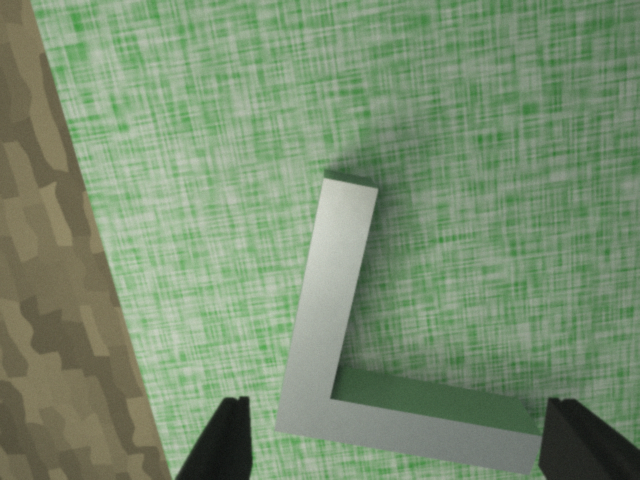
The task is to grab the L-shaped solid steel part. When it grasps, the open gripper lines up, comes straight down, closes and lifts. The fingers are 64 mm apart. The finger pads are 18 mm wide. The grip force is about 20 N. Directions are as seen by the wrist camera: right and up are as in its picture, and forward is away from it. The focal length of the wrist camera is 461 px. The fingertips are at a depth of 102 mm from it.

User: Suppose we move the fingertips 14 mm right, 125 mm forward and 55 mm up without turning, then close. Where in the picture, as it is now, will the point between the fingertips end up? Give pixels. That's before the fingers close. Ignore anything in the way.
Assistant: (382, 214)

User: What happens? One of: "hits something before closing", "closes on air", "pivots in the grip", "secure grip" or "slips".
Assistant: hits something before closing
